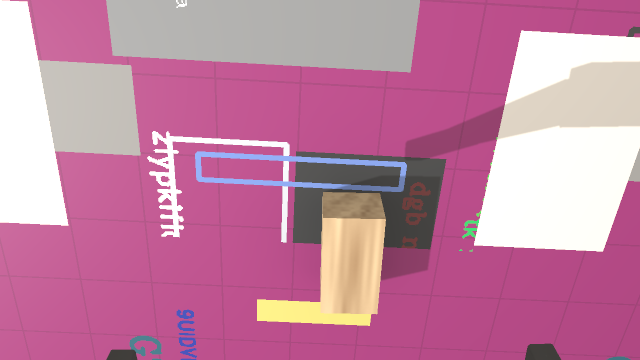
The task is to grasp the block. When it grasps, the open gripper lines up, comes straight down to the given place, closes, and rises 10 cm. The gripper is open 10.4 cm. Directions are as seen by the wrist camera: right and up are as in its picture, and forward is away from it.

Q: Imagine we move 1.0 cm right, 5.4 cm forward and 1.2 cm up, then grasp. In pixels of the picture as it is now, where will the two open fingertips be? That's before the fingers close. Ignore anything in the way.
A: [214, 275] and [492, 271]

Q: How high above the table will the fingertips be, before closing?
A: 2.4 cm

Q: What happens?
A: The fingers miss it, and close on air.
